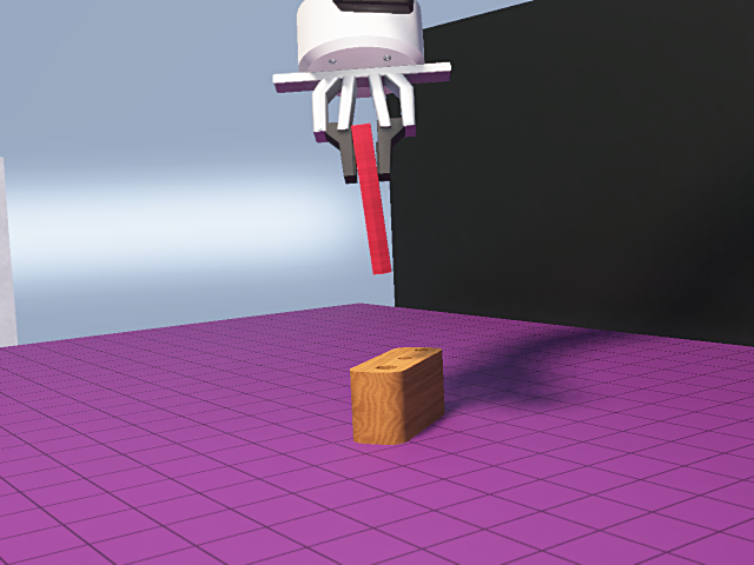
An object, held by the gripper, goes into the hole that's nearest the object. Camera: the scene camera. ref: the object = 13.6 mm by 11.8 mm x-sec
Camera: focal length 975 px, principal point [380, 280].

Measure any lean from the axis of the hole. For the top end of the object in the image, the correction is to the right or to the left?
right

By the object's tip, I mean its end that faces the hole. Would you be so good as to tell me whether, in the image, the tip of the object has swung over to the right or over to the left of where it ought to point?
It has swung 6° over to the right.
